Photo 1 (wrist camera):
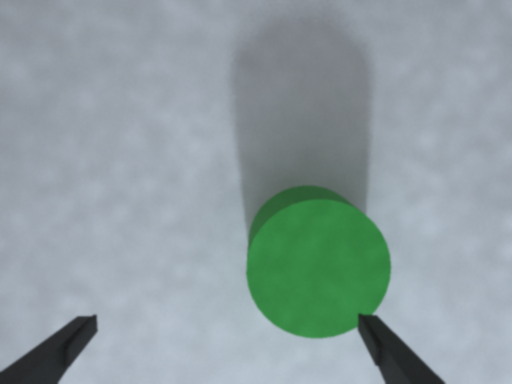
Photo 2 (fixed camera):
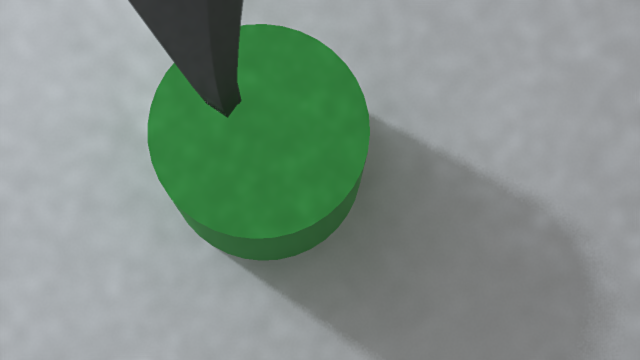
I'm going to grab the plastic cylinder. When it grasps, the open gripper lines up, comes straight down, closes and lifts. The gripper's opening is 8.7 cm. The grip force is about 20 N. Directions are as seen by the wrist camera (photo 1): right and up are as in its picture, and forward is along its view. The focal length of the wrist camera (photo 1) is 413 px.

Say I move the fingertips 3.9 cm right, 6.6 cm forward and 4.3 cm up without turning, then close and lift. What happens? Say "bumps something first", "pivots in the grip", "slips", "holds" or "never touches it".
slips

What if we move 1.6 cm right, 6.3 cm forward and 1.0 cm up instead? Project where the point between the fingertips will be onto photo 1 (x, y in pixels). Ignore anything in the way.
(269, 260)

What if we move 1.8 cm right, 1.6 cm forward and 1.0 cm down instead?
(279, 334)
